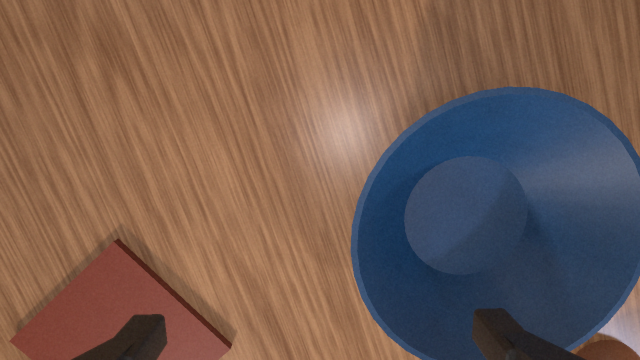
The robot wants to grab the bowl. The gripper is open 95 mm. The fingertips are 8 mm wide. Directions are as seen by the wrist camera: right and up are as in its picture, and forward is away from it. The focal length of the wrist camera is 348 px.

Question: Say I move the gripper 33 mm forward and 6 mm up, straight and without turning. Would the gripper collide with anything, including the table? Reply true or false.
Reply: false
